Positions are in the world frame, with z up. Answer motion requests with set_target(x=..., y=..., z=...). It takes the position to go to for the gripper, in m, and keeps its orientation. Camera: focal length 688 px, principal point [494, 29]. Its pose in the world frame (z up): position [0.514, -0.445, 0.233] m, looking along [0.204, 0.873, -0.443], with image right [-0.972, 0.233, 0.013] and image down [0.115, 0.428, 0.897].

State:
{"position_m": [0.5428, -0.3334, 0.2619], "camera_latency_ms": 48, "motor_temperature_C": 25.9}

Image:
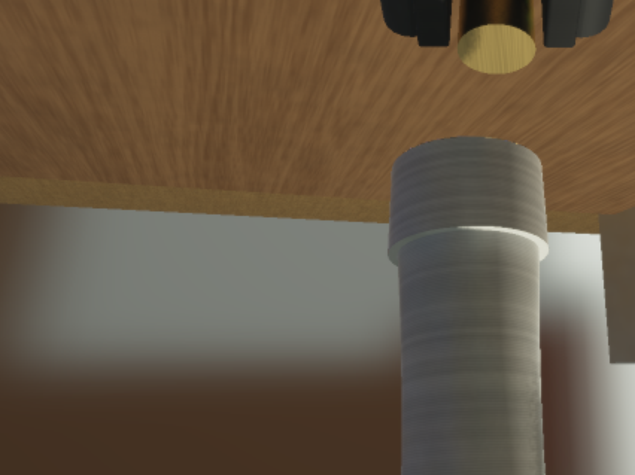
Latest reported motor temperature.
25.9 C
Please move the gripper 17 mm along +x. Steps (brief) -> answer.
Now at [0.5428, -0.3334, 0.2619]
Move by [0.0170, 0.0000, 0.0000]
x: 0.5428 + 0.0170 = 0.5598
y: -0.3334 + 0.0000 = -0.3334
z: 0.2619 + 0.0000 = 0.2619
So: set_target(x=0.5598, y=-0.3334, z=0.2619)
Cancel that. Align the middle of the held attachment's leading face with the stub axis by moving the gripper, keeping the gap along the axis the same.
set_target(x=0.5369, y=-0.3355, z=0.2611)
